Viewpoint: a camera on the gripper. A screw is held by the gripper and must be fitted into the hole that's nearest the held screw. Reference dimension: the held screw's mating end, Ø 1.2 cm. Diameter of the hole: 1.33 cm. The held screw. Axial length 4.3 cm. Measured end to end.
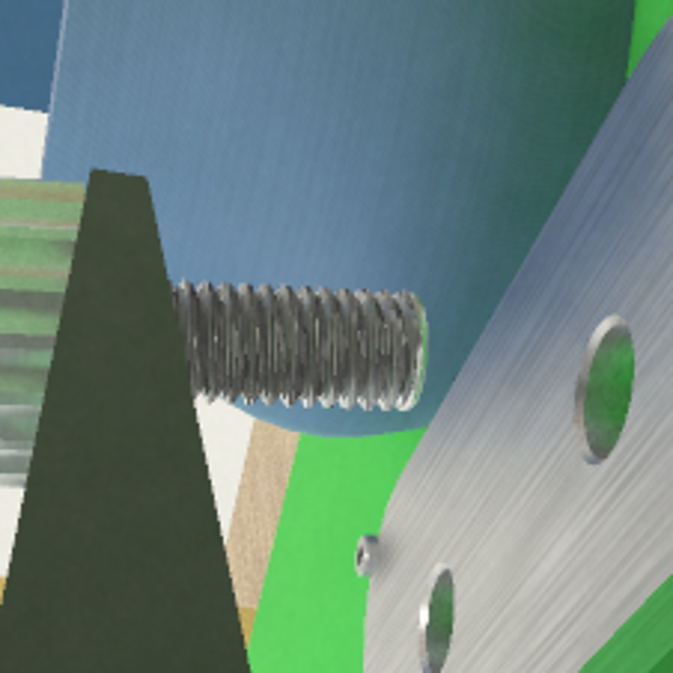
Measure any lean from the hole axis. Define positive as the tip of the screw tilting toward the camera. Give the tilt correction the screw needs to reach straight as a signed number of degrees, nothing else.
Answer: 2

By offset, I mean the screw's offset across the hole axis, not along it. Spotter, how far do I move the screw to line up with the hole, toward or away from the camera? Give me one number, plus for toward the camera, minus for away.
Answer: +1 mm

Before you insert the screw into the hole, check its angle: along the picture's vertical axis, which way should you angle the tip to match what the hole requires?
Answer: Down

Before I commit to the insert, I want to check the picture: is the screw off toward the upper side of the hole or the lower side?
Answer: It's off toward the upper side in the picture.

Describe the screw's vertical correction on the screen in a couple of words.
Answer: Move it down
